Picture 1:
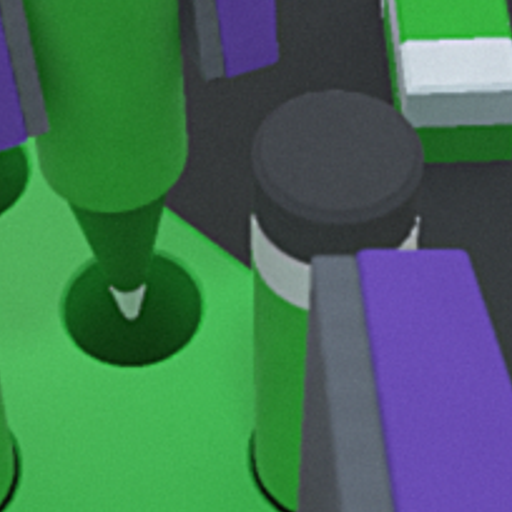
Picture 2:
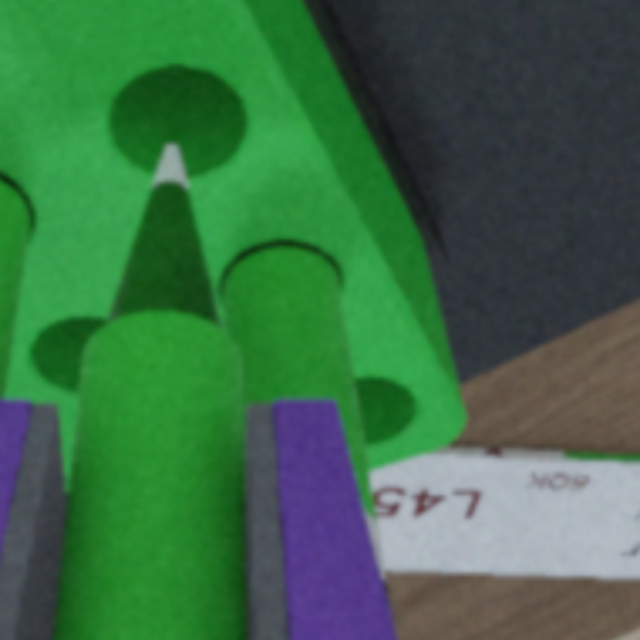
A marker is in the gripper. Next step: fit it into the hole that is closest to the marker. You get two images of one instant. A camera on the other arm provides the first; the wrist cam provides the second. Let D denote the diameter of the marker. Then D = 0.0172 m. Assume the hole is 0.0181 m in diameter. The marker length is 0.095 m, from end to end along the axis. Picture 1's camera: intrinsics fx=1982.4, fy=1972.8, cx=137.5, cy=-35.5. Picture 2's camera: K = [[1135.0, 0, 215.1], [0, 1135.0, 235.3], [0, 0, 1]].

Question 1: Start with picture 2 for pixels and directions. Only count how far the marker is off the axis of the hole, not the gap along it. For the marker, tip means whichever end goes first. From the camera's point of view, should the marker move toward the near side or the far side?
Toward the near side.
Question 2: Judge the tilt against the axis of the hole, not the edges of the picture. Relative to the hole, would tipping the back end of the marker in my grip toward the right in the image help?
Yes
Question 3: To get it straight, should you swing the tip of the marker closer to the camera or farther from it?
farther
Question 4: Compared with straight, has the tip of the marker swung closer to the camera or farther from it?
closer
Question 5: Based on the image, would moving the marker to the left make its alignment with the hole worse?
Yes
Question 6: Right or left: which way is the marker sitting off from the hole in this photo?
left
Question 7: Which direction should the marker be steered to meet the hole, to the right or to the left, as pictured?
It should be steered to the right.
